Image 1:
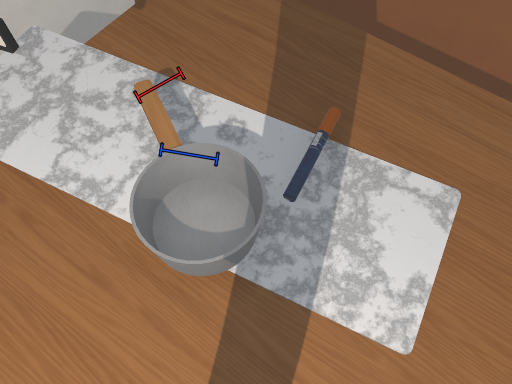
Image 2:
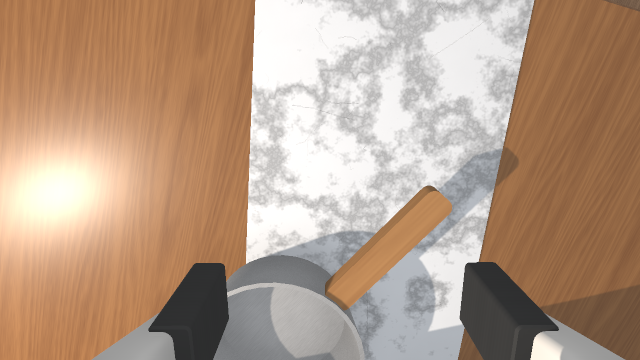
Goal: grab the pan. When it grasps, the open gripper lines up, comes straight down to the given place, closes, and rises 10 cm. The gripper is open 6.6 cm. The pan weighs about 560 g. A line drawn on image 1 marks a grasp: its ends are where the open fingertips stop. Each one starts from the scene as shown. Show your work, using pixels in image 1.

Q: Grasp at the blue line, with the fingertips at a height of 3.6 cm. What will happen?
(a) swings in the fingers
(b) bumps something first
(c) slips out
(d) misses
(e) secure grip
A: Open fingertips: (161, 149) and (216, 159)
Way in: a finger hits the pan at (217, 144).
Answer: b

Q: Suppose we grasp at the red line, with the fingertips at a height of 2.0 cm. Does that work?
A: Open fingertips: (137, 97) and (181, 73)
Way in: clear.
Between the pads: nothing. They close 0.5 cm to the side of it.
Answer: No
